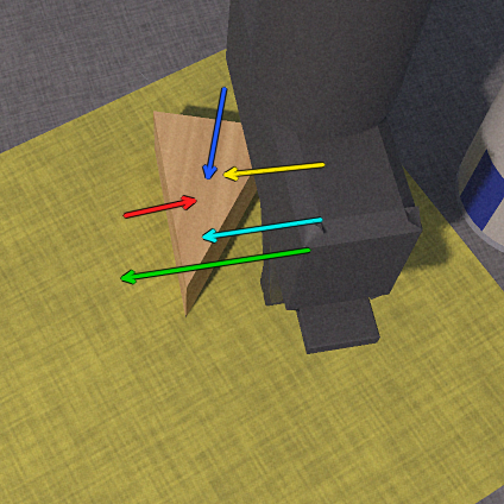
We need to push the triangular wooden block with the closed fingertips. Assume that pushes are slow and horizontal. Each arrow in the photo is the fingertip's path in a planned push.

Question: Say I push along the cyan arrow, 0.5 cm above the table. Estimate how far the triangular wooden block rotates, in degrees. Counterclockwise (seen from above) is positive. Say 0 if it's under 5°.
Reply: -25
